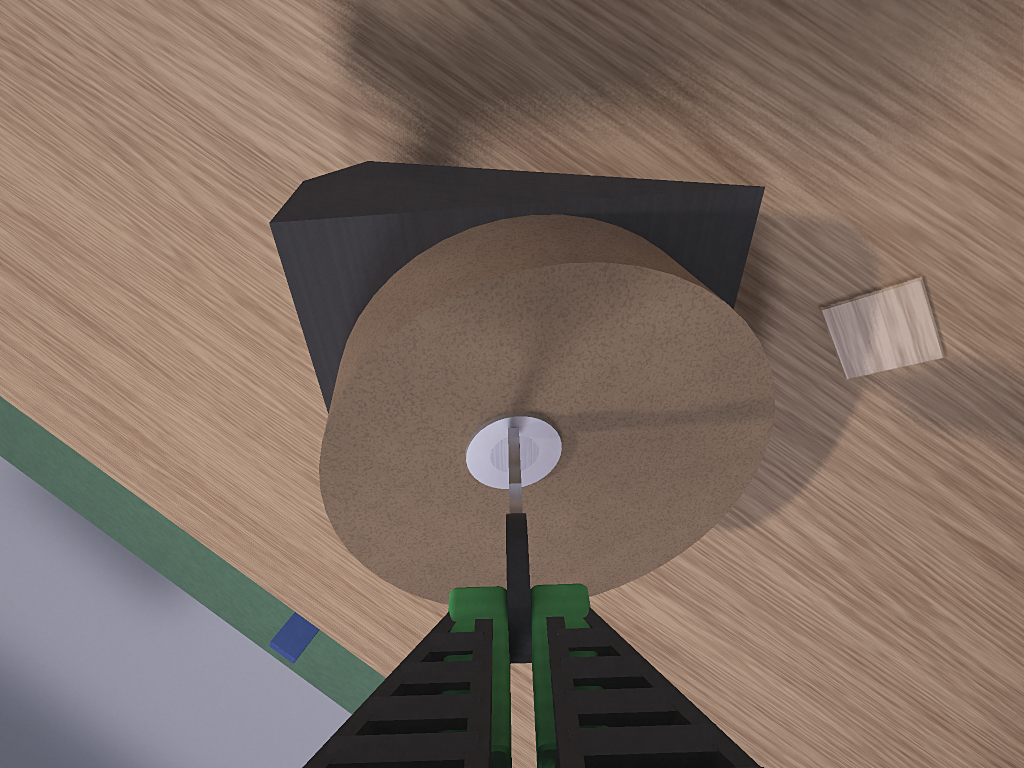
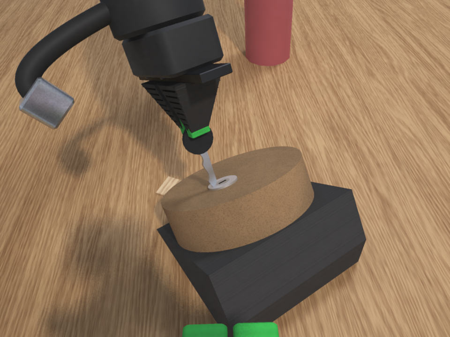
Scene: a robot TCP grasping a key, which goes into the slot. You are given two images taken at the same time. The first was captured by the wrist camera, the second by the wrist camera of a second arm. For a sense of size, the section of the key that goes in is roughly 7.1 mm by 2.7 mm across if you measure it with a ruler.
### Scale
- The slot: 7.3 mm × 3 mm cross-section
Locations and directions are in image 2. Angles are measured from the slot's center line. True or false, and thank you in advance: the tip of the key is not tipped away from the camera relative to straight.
False
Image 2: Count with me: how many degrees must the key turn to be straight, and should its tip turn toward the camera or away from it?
8 degrees, toward the camera.
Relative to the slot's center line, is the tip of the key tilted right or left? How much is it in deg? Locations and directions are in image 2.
left, 3°
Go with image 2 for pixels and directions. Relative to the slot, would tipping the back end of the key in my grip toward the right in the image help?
No
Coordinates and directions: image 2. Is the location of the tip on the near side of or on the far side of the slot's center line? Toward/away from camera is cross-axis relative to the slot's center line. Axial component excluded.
near side
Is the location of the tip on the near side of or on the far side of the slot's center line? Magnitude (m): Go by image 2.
near side, 0.0030 m
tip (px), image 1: (513,431)
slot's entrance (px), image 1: (514,454)
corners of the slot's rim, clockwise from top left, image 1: (508,445), (519,443), (520,463), (509,465)
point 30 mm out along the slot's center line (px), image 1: (537,548)
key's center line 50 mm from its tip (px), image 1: (519,620)
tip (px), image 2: (213,185)
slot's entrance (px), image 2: (222,181)
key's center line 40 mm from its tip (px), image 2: (199,142)
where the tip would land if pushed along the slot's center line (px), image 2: (213,186)
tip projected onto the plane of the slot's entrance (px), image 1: (513,430)
